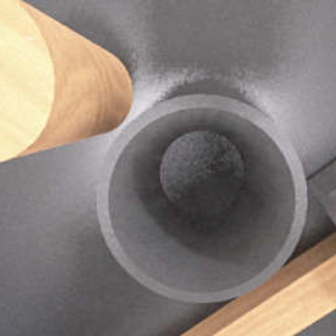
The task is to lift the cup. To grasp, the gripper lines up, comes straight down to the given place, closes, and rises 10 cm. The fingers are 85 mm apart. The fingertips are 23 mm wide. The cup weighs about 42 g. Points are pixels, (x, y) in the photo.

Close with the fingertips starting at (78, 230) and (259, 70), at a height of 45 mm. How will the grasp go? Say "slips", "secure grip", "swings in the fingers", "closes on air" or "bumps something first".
secure grip
